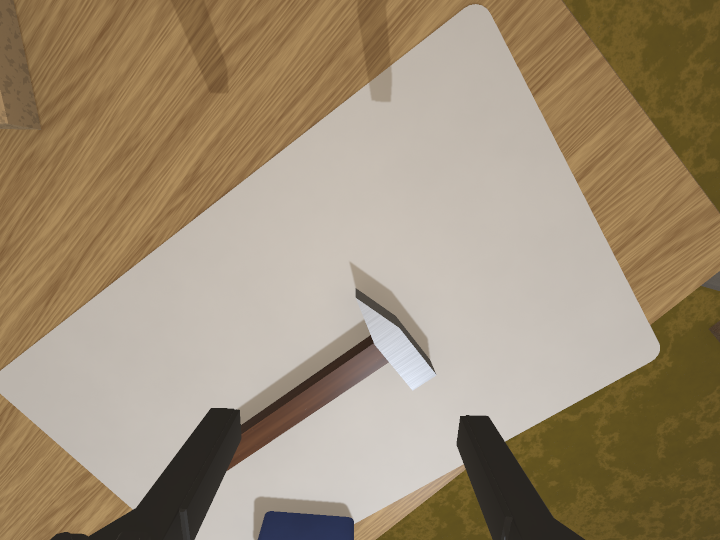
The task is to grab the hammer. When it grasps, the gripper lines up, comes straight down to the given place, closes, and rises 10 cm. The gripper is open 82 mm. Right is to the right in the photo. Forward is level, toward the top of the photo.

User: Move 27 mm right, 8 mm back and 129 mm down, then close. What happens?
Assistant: It's held firmly, and lifts cleanly.
